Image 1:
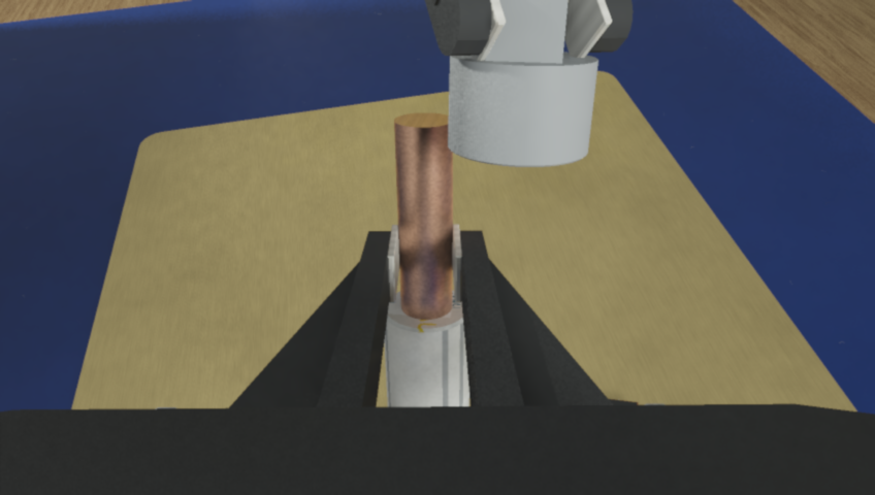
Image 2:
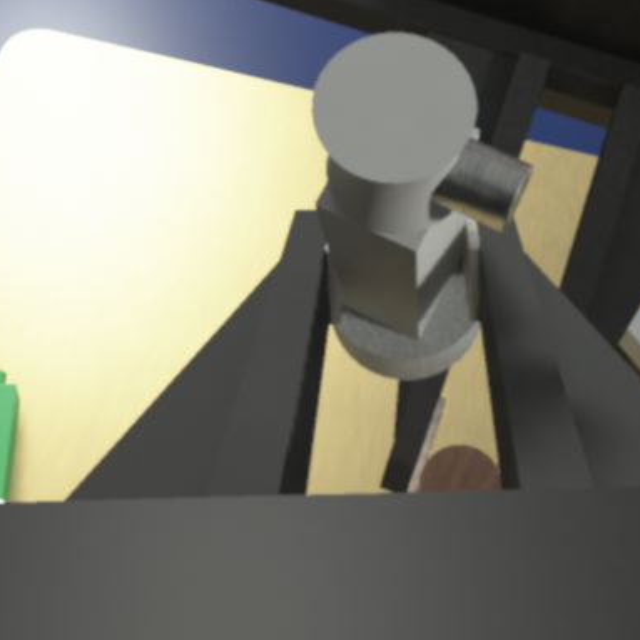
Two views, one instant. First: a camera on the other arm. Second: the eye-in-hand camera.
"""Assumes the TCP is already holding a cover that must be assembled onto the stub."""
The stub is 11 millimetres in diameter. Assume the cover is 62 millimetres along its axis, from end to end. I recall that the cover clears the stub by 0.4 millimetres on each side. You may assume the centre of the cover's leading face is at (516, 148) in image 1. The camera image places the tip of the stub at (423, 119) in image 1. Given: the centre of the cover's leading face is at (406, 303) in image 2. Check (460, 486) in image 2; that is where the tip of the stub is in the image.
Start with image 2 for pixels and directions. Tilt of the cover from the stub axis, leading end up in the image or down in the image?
Up

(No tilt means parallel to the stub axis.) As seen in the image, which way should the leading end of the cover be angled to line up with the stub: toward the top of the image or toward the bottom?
bottom

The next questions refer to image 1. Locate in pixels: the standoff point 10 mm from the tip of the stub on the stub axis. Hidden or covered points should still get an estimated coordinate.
(422, 64)

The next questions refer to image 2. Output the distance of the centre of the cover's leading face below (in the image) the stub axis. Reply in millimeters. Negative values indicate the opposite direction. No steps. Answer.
-25

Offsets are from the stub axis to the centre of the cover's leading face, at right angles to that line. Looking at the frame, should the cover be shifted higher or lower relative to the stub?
Lower

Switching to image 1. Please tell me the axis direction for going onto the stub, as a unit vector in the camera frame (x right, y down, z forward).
[0.01, 0.90, 0.43]

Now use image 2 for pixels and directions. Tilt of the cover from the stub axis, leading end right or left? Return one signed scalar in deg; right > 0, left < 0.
2

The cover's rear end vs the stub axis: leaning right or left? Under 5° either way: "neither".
neither

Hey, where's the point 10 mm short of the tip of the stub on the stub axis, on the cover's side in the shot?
(466, 476)

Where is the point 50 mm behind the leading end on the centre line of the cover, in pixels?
(397, 164)

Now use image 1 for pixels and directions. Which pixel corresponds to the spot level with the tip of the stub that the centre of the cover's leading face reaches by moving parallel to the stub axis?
(516, 152)

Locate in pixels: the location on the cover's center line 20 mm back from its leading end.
(526, 11)

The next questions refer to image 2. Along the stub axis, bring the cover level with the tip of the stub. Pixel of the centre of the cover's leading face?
(406, 305)

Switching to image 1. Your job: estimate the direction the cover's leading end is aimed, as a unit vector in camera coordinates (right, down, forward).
[-0.02, 0.92, 0.39]

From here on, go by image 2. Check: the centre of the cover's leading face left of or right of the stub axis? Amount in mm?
Left, 7 mm

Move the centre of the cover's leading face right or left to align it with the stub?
Right

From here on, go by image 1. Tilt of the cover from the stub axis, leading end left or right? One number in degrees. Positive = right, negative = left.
-1
